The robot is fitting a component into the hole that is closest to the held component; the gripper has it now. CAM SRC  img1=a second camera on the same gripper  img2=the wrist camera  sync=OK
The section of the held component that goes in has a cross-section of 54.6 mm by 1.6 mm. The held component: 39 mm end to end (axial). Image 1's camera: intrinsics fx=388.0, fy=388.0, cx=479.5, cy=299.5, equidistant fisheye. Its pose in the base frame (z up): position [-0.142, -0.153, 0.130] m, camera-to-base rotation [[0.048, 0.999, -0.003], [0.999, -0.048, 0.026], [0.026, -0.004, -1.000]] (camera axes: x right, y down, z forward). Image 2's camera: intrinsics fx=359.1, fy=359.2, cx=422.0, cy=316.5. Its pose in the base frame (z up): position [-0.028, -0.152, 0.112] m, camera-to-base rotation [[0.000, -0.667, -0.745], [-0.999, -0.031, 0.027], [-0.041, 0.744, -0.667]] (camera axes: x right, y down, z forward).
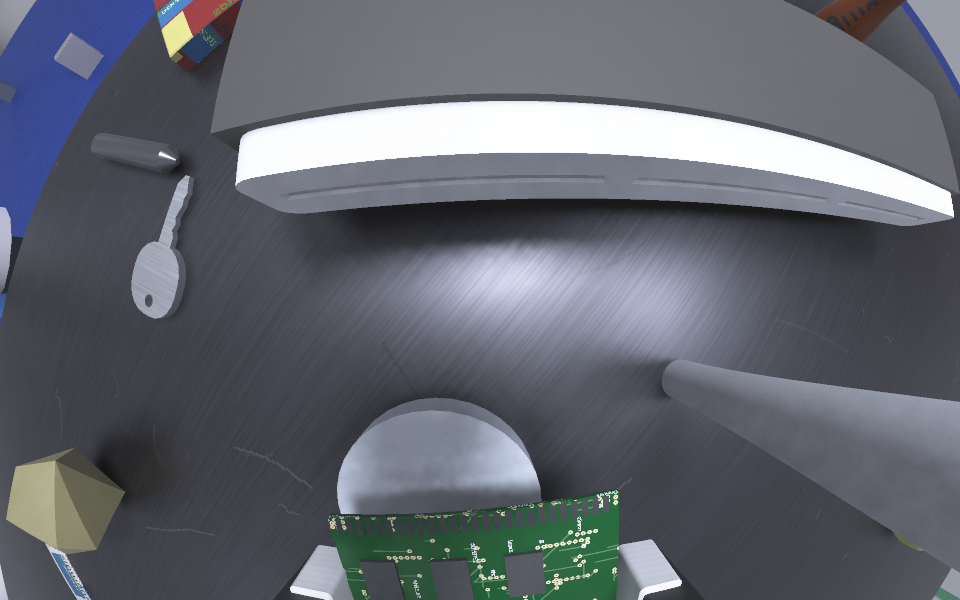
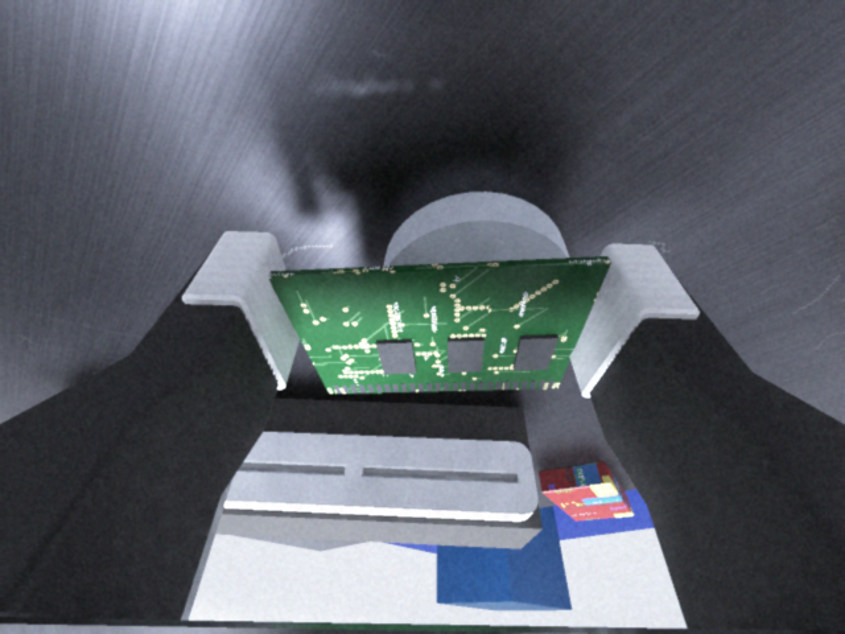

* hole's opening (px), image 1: (442, 181)
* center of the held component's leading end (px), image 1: (470, 511)
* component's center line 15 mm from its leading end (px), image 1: (479, 573)
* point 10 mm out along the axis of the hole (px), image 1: (444, 240)
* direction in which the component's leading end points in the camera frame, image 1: [-0.12, -0.99, 0.02]
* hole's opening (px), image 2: (439, 474)
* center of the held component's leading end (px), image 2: (441, 388)
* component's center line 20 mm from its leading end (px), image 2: (438, 338)
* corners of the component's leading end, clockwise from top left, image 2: (333, 388), (552, 382), (554, 388), (332, 394)
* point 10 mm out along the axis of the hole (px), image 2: (440, 464)
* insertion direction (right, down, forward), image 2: [0.00, 0.67, 0.74]
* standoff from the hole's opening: 0.058 m
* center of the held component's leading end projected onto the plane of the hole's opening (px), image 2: (435, 471)
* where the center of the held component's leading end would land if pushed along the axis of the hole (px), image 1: (452, 182)

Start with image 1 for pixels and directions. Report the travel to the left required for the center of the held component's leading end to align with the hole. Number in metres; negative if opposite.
0.002

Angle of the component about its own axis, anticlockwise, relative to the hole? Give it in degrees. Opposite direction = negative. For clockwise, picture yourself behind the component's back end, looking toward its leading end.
2

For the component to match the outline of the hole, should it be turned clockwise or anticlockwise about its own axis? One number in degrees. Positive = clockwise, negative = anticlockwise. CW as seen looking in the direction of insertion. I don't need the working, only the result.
2

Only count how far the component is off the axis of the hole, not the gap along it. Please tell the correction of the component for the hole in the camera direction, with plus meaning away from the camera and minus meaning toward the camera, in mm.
-1 mm

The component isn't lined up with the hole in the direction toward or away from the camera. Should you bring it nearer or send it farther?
Nearer

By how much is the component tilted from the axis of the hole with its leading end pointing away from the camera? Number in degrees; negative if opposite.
1

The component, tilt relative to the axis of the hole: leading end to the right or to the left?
left

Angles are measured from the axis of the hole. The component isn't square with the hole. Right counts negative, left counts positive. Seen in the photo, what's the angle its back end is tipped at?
-4°

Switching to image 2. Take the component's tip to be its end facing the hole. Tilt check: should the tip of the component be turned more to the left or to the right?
left
